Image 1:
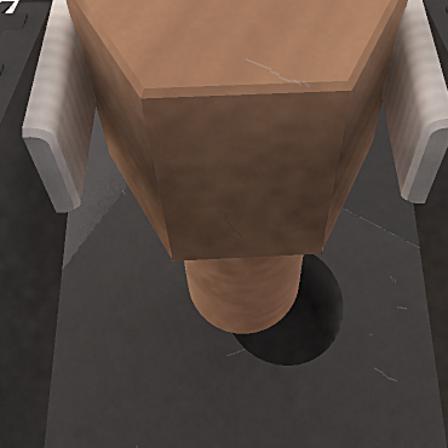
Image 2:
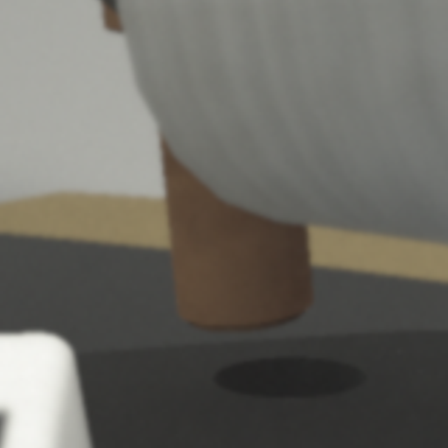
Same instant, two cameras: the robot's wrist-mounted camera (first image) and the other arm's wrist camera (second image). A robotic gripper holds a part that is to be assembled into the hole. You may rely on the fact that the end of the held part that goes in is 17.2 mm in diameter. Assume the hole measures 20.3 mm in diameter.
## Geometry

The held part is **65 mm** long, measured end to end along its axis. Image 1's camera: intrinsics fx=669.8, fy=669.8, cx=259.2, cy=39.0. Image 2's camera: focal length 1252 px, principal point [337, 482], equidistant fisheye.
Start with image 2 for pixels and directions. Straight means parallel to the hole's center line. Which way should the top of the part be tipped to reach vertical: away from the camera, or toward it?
away
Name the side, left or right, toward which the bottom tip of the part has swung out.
right
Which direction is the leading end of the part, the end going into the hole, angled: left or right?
right
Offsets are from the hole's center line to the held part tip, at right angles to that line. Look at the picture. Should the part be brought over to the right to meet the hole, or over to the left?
right
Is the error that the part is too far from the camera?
No
